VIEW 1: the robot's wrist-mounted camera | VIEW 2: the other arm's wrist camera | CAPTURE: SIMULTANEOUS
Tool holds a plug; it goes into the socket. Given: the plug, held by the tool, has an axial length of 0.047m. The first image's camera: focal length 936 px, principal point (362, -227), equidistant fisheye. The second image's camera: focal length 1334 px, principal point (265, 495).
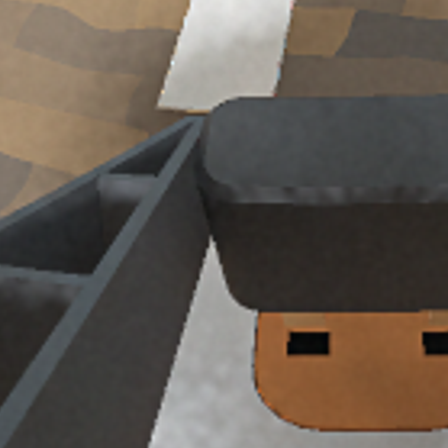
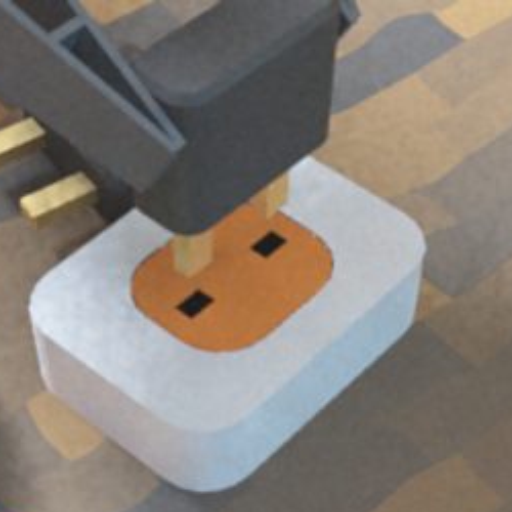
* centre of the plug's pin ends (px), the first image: (377, 317)
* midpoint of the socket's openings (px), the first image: (376, 344)
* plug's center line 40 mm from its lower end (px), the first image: (370, 173)
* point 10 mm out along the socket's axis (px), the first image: (377, 318)
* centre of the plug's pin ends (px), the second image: (231, 236)
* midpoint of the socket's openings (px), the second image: (232, 273)
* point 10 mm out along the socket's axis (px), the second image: (232, 237)
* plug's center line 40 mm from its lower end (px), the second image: (235, 62)
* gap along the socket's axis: 10.2 mm
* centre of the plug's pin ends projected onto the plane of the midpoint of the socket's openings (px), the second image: (232, 273)
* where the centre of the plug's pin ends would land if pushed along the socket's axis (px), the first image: (377, 344)

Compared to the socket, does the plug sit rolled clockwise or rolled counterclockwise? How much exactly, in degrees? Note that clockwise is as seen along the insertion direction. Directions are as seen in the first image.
0°

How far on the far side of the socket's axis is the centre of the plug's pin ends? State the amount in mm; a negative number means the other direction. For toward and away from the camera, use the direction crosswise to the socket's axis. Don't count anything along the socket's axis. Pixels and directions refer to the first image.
0.0

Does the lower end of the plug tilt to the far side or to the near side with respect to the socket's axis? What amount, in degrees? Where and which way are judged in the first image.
0°
